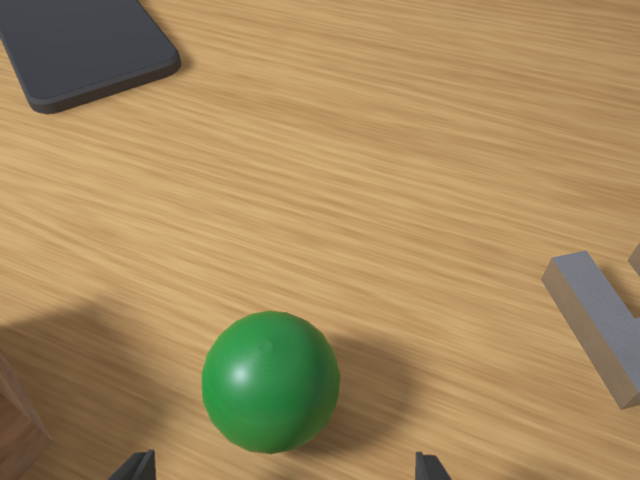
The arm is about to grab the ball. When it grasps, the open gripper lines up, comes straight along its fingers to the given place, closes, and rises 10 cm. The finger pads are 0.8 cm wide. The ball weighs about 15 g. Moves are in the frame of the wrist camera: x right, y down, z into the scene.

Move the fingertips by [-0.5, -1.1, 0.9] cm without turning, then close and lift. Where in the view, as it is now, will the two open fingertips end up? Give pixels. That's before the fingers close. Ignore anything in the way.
[146, 404] and [387, 406]

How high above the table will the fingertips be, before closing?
2.8 cm

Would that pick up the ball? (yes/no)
no

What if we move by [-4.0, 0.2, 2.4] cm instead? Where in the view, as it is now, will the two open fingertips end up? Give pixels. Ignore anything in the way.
[33, 437] and [248, 439]
